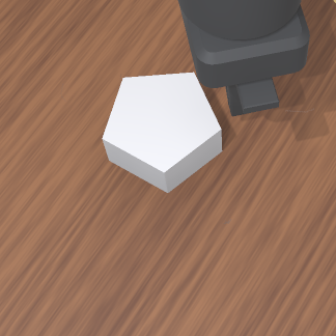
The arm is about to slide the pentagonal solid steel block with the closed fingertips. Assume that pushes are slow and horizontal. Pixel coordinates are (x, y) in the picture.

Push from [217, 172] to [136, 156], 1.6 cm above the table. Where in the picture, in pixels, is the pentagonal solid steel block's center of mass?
[162, 128]

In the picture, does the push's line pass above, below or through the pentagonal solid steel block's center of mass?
Below it

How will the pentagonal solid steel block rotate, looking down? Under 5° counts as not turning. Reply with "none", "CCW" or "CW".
CW
